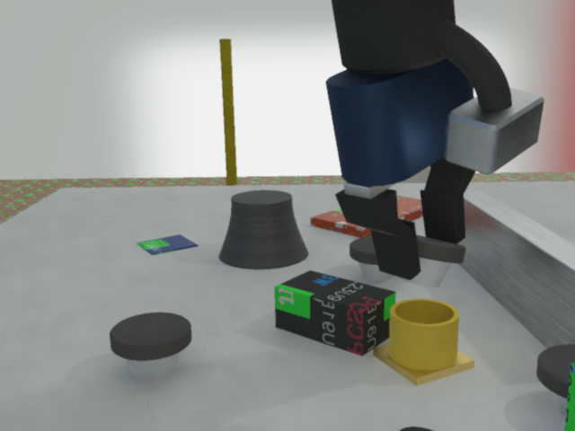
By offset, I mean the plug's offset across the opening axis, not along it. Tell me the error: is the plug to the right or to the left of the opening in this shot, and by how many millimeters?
To the left, 4.6 millimeters
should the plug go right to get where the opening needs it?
yes
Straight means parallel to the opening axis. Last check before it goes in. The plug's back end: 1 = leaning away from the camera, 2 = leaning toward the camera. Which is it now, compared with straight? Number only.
1
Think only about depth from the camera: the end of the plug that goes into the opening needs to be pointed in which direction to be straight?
Away from the camera
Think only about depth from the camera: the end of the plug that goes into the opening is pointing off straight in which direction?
Toward the camera
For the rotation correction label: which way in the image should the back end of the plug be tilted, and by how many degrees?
Left, 9°
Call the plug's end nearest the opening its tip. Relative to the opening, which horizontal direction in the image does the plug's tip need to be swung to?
Right
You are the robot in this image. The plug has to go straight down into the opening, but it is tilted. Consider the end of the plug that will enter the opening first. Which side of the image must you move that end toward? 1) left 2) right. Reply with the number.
2
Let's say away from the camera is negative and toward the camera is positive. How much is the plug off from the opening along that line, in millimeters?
-3.5 mm
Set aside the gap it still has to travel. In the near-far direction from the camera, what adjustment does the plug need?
Move it nearer the camera.
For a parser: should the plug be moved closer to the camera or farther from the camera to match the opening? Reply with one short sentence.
It should be moved closer to the camera.
